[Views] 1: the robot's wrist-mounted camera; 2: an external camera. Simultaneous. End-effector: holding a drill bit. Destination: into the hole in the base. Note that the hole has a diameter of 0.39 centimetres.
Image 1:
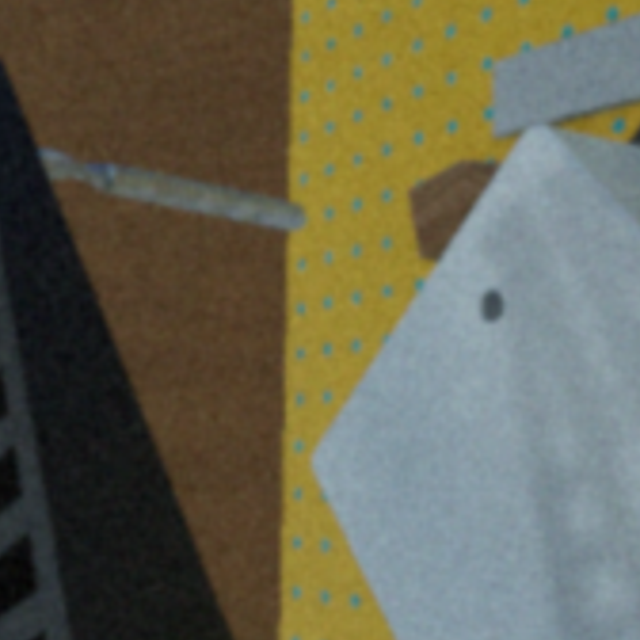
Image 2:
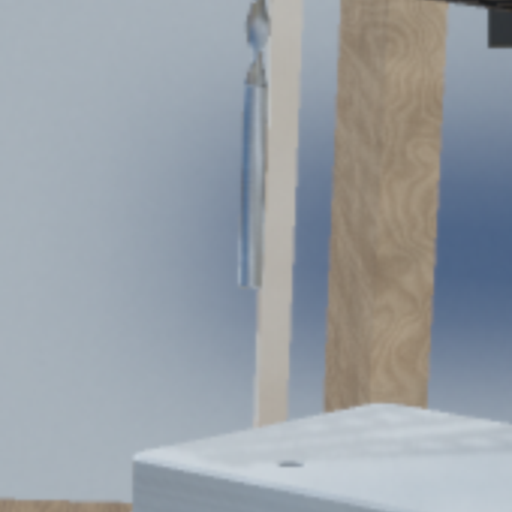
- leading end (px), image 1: [297, 217]
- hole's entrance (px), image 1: [491, 306]
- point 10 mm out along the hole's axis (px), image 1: [419, 293]
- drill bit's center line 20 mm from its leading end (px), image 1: [153, 187]
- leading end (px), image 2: [250, 288]
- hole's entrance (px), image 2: [290, 464]
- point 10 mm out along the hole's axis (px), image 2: [293, 391]
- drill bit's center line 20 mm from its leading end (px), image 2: [254, 133]
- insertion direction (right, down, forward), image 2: [-0.04, 0.96, 0.27]
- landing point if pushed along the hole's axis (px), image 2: [243, 468]
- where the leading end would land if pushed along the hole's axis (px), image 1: [472, 251]
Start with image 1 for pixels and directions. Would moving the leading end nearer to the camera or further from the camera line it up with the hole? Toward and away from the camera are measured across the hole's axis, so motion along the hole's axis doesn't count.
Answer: nearer
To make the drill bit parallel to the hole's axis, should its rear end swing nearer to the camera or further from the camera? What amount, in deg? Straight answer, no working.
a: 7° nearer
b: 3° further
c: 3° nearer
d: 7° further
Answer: d
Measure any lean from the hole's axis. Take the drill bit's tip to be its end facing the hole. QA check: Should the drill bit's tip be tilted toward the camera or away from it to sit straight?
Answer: The tip should be tilted 7° toward the camera.
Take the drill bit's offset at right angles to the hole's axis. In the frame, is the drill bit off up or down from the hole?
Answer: up
